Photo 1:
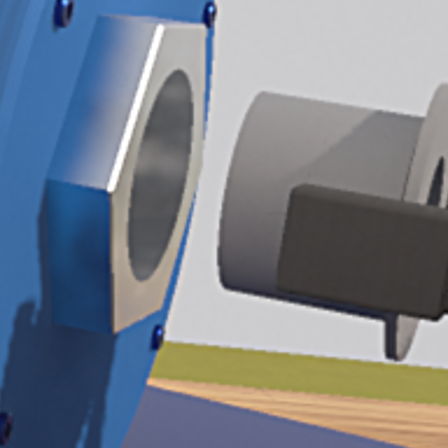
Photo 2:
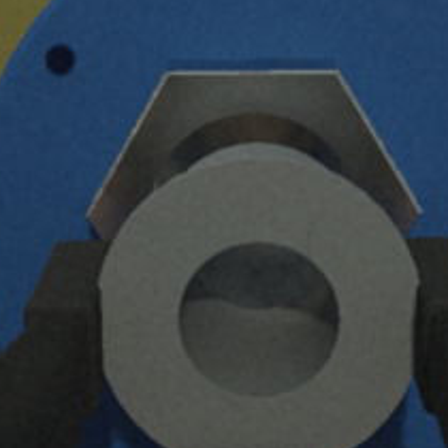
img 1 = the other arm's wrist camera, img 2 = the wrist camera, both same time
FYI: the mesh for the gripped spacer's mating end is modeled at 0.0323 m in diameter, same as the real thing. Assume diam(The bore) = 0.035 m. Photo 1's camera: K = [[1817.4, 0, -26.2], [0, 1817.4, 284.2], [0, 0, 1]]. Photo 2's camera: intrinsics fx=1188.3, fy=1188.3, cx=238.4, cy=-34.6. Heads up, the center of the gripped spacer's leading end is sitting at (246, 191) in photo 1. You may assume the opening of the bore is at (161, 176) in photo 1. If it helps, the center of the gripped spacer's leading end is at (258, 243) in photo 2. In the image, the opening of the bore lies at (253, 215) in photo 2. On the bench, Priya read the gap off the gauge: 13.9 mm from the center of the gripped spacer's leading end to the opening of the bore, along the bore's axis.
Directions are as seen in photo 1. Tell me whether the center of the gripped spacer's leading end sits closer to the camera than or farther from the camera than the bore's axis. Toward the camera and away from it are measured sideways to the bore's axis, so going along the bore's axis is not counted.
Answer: farther
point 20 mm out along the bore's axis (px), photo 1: (282, 198)
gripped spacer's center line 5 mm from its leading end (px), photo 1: (276, 196)
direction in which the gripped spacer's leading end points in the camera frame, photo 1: [-0.92, -0.19, 0.33]
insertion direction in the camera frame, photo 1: [-0.92, -0.19, 0.33]
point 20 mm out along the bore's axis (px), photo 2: (253, 257)
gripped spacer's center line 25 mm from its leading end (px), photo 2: (258, 307)
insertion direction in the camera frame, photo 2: [0.01, -0.11, 0.99]
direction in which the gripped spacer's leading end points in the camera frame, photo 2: [0.01, -0.11, 0.99]
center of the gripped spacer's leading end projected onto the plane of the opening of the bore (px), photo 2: (257, 215)
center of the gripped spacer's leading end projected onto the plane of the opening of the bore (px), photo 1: (162, 176)

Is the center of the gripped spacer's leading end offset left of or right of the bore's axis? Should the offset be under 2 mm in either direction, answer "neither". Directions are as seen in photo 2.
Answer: neither
